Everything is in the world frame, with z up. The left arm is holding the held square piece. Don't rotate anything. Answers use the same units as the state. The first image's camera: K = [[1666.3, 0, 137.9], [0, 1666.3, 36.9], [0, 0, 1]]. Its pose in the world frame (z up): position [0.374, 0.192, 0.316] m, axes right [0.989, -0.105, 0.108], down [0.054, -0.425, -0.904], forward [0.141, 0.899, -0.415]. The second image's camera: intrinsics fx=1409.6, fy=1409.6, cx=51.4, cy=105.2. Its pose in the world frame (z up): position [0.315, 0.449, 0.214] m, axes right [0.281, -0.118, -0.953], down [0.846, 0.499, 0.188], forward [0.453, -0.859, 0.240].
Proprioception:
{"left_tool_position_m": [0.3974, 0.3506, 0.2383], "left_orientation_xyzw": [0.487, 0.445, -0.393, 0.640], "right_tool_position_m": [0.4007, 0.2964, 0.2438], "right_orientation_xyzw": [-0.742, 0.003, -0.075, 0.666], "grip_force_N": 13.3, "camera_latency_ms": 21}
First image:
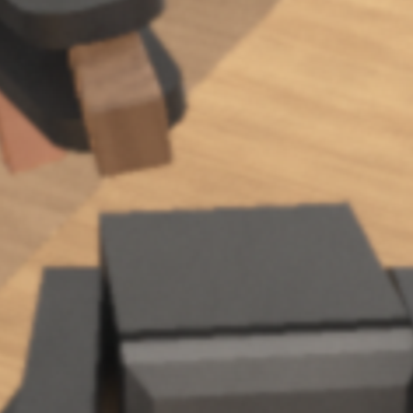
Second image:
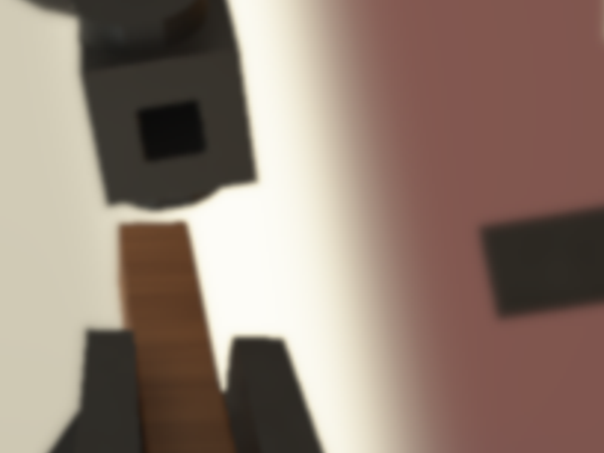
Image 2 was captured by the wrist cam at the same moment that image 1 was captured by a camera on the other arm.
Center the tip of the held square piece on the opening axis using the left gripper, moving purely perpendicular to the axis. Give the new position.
[0.4021, 0.3502, 0.2354]

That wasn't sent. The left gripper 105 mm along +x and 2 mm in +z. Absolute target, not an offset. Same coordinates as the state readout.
[0.5024, 0.3506, 0.2403]
